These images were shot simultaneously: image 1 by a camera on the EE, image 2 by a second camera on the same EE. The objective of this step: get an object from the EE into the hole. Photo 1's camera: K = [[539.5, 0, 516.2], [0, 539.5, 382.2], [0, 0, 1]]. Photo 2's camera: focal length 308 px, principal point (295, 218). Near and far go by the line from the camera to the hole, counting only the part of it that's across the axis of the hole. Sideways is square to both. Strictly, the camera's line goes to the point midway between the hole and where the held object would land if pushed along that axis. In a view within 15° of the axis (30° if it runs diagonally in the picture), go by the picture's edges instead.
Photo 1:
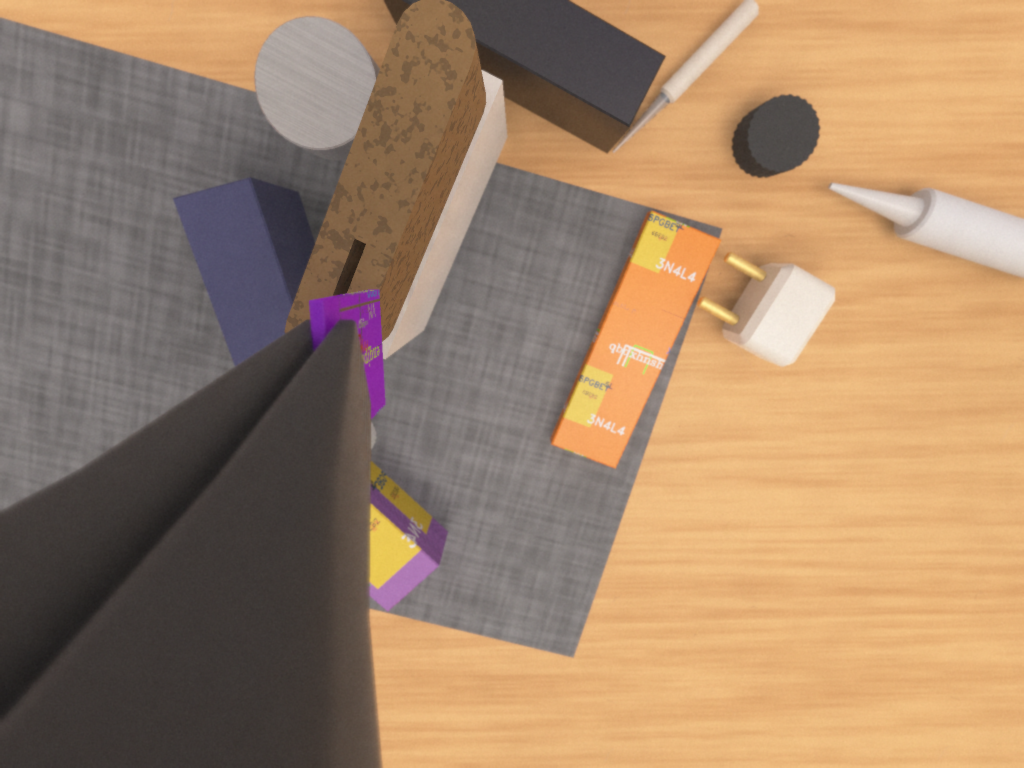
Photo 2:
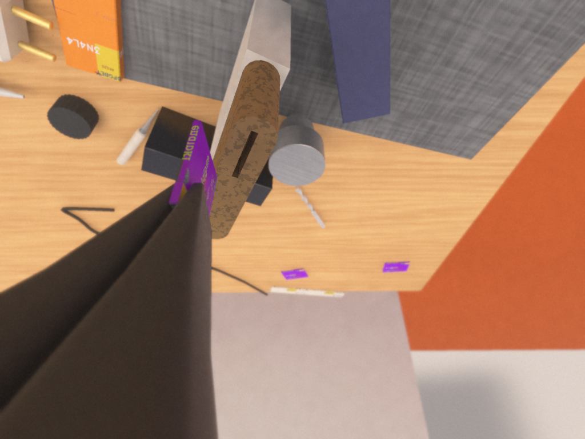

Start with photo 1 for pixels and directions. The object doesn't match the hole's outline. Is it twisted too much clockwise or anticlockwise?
anticlockwise

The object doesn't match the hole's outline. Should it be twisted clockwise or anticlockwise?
clockwise

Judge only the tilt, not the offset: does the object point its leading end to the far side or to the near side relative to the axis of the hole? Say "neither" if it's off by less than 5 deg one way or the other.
neither

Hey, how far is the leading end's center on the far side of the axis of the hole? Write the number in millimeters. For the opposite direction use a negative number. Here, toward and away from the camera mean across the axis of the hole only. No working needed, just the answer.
-6
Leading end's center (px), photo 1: (377, 348)
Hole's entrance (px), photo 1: (340, 293)
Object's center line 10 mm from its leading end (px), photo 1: (363, 356)
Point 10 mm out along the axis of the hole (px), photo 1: (324, 296)
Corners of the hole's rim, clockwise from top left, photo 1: (354, 238), (366, 243), (325, 346), (314, 341)
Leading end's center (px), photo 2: (206, 150)
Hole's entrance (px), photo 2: (244, 156)
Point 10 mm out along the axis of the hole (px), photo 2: (241, 175)
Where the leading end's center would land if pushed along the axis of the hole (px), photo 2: (211, 133)
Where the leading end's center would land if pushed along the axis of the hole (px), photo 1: (388, 341)

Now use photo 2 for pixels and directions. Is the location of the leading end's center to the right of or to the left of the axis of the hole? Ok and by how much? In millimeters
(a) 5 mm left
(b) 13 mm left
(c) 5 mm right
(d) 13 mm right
b

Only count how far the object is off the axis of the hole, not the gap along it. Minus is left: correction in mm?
13 mm
